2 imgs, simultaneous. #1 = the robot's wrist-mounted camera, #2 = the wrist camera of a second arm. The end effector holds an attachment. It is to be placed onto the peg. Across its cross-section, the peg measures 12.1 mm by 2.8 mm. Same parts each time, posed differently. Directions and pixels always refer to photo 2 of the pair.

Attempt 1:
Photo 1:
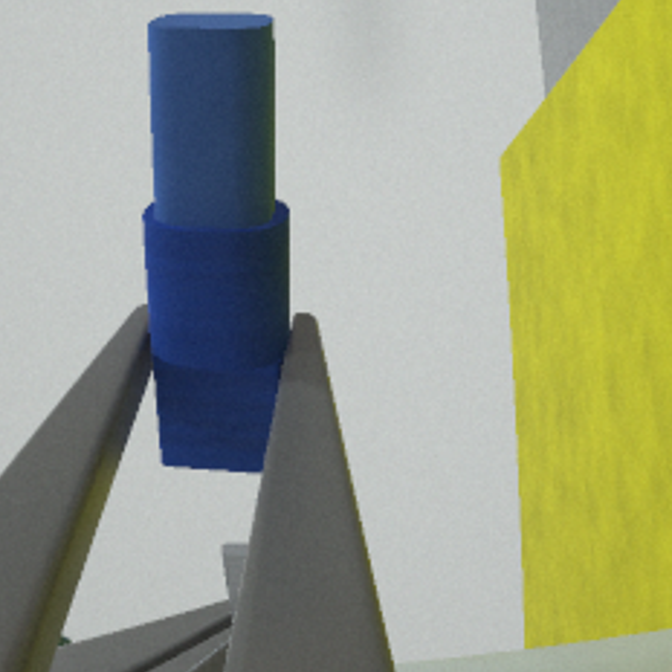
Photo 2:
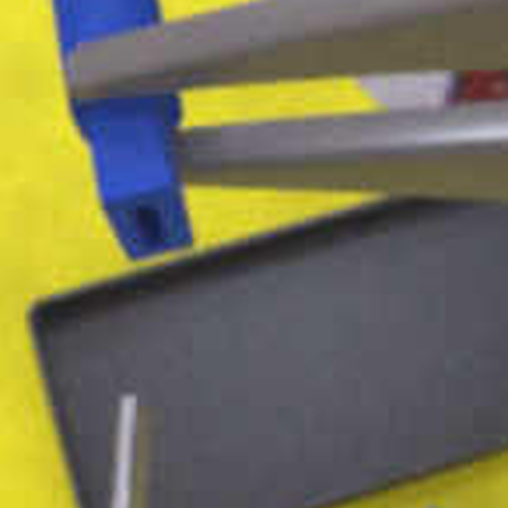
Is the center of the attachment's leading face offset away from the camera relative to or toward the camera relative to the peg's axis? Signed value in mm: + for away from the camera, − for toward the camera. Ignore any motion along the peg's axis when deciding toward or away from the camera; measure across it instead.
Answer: -2.8
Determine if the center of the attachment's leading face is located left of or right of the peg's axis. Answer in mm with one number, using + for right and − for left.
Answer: -0.1
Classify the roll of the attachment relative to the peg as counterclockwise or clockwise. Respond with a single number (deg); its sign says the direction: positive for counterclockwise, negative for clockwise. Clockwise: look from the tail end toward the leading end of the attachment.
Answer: -4
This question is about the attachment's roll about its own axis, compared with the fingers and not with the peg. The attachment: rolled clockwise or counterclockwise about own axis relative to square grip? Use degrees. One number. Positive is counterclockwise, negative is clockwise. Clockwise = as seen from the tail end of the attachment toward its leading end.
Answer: 0
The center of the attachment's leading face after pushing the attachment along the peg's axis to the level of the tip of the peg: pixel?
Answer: (135, 404)

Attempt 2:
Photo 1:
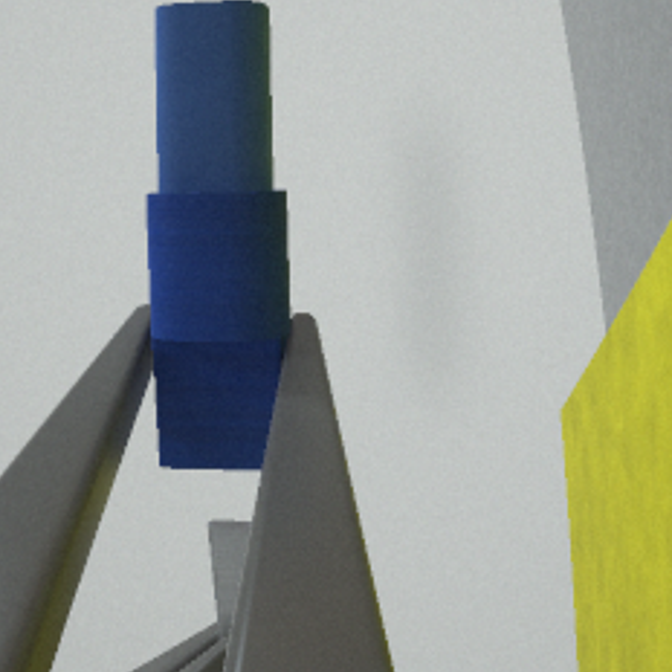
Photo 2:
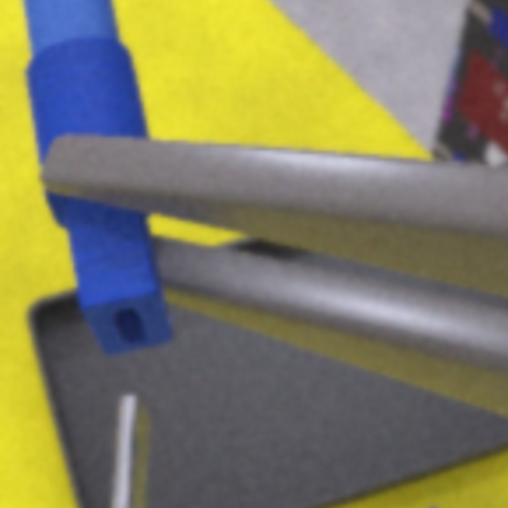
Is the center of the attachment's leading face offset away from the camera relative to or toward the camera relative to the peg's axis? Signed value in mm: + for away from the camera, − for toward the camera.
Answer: -1.9
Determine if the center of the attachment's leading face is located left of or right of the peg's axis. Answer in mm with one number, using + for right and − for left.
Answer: -1.8
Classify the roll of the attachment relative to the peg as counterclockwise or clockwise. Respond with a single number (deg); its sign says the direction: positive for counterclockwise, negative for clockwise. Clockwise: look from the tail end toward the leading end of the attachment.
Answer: 0
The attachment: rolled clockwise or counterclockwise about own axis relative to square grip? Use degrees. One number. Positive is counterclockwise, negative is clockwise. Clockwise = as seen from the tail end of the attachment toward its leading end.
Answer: -1
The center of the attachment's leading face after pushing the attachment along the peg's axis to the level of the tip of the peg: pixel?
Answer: (123, 405)

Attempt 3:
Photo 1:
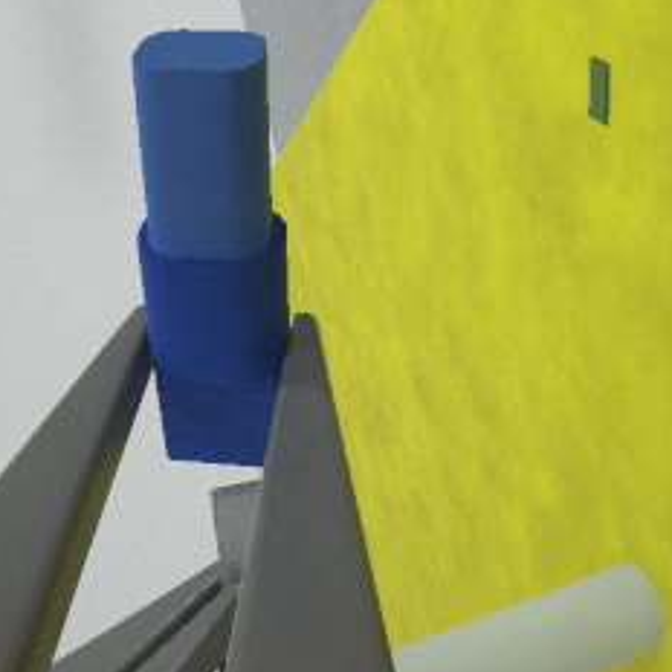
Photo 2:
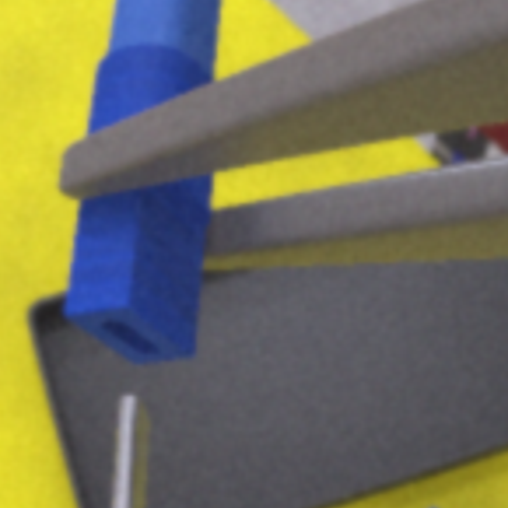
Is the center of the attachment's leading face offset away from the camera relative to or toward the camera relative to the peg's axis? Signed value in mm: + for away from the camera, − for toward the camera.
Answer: -1.3
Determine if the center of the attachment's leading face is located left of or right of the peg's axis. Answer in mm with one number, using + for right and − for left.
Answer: -1.4
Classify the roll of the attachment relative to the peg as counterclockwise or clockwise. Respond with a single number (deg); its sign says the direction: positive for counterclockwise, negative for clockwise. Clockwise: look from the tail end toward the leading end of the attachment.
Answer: -22
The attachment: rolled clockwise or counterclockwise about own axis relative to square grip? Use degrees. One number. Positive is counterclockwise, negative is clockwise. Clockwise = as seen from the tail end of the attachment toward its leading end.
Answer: 0
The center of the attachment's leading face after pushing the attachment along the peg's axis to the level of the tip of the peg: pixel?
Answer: (125, 406)

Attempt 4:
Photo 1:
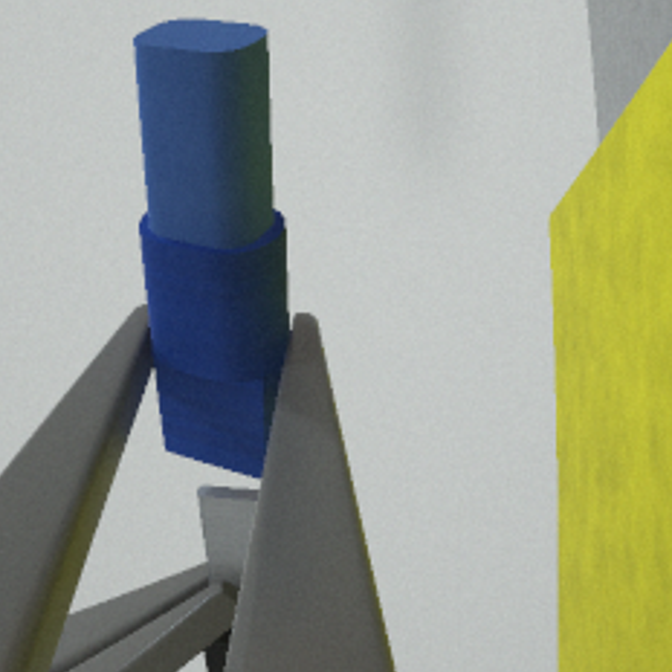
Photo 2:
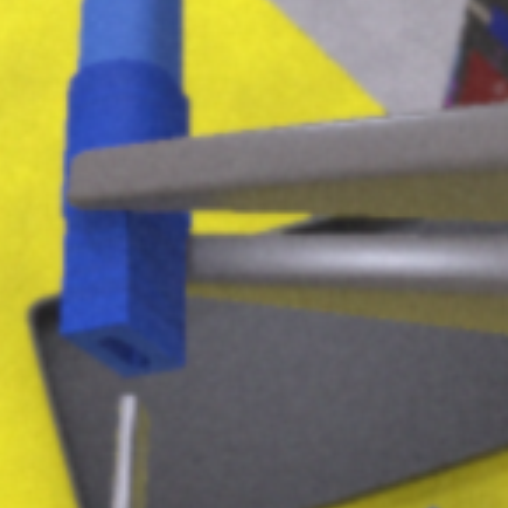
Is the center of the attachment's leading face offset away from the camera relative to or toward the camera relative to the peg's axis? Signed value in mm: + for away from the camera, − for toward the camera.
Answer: +0.4
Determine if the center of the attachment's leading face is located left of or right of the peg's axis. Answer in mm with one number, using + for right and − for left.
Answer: -2.1
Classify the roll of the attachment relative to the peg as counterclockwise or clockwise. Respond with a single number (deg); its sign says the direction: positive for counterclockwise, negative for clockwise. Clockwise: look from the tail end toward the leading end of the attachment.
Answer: -18
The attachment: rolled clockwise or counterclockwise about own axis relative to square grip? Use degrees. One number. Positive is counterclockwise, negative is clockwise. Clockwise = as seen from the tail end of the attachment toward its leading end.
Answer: -18
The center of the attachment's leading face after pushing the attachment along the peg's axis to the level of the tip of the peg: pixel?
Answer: (120, 410)

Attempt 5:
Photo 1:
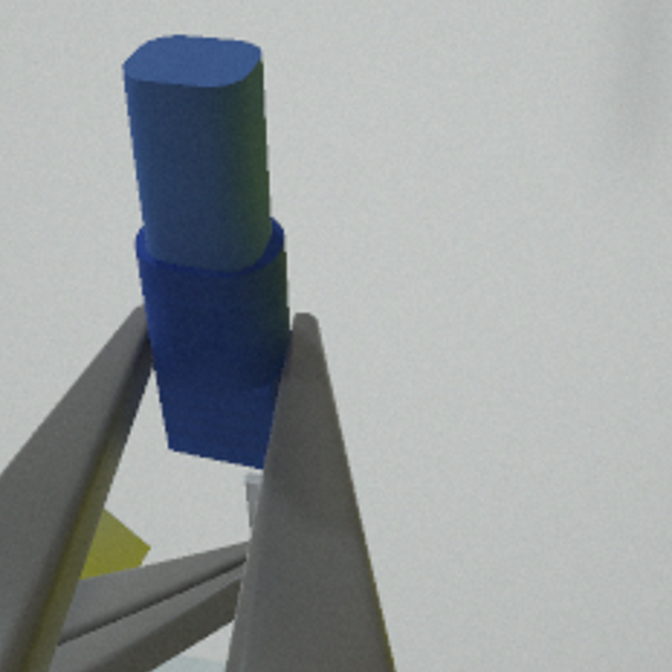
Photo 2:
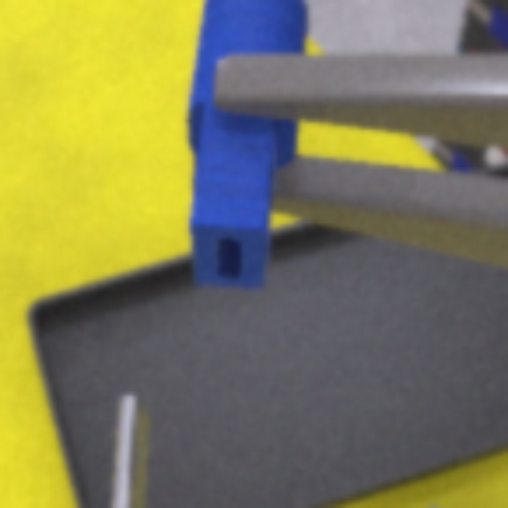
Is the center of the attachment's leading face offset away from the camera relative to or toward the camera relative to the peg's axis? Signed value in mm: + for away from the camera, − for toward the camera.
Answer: -3.5
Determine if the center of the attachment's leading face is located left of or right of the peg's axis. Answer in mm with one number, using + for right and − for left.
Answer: +11.7
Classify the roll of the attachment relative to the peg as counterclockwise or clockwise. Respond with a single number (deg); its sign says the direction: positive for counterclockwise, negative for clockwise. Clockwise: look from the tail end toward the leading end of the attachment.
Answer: +3
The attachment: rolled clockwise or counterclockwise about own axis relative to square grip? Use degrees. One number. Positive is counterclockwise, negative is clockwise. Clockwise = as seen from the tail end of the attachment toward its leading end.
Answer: -10
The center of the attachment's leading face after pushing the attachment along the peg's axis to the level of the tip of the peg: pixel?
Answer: (220, 407)
